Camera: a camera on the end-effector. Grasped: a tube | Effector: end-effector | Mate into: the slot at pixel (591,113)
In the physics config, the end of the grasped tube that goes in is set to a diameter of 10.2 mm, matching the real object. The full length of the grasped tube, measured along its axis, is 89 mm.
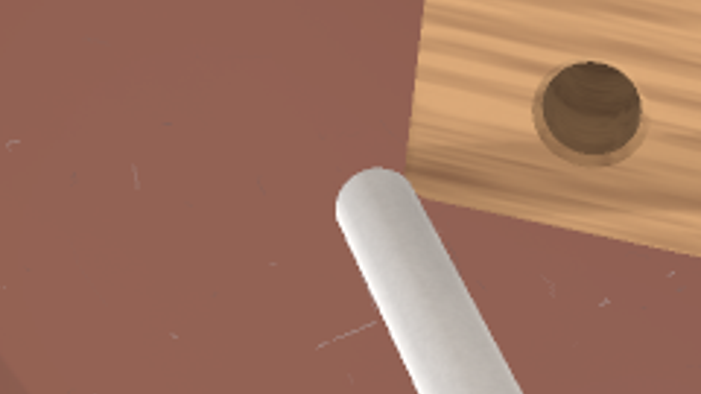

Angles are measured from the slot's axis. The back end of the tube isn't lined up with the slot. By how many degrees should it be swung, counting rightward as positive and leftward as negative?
-25°
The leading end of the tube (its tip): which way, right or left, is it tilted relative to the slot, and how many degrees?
Left, 25°
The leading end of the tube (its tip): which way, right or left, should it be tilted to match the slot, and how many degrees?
Right, 25°
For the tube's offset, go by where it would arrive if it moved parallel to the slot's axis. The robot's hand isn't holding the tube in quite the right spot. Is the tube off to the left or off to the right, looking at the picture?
It's off to the left.
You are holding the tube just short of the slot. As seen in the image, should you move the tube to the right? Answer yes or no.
Yes
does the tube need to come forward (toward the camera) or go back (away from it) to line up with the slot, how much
forward, 18 mm
